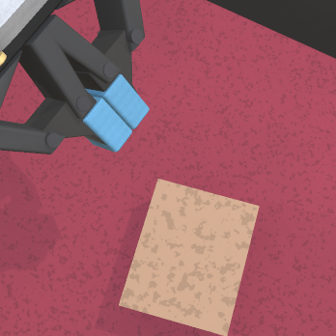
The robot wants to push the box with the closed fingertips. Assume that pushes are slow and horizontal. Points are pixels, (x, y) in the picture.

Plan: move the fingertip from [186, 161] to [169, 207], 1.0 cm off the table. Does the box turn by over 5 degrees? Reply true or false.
true
